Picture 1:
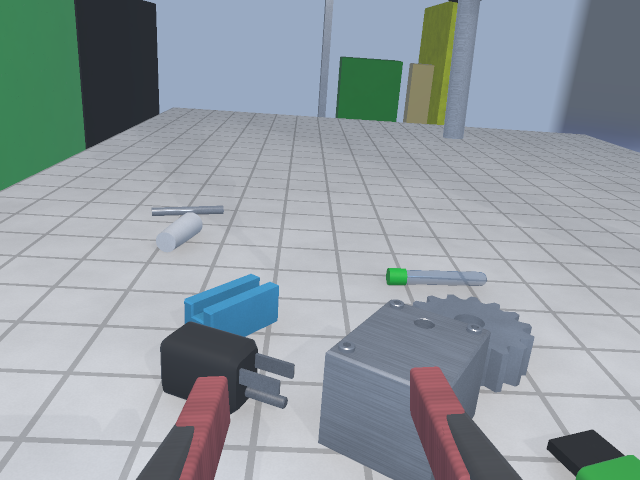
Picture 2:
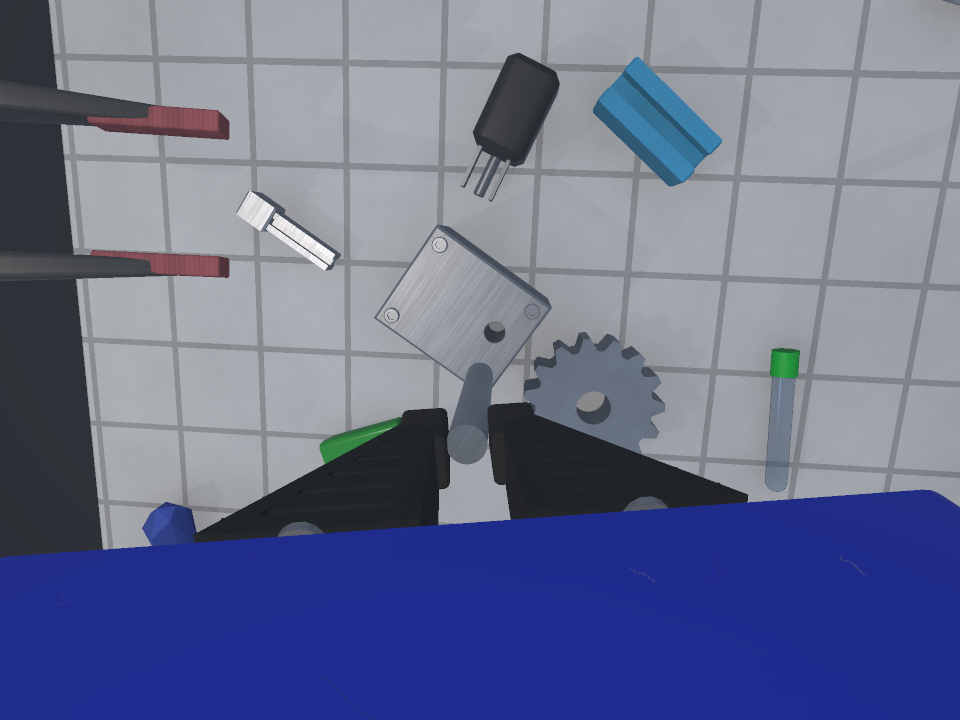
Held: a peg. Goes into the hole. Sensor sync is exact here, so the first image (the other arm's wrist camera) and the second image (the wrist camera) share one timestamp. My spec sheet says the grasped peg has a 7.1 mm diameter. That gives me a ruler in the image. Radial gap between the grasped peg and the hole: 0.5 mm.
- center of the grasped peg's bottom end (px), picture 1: [452, 137]
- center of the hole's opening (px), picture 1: [424, 323]
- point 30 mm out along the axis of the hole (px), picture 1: [434, 253]
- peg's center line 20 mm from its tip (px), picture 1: [459, 78]
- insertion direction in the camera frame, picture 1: [-0.07, 0.94, 0.34]
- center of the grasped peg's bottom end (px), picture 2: [479, 375]
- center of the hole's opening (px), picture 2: [494, 332]
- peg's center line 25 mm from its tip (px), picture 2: [475, 397]
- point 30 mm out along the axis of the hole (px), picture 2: [490, 346]
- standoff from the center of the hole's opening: 74.5 mm
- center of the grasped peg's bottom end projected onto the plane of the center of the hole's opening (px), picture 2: [493, 332]
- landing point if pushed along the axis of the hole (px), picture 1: [424, 324]
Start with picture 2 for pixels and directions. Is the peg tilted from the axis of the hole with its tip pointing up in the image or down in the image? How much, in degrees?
1° down
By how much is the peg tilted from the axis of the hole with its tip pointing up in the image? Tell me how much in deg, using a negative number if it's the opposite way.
-1
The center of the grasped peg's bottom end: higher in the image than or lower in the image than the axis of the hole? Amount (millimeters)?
0.1 mm lower
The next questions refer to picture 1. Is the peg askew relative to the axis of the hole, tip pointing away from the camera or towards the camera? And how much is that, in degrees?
1° towards
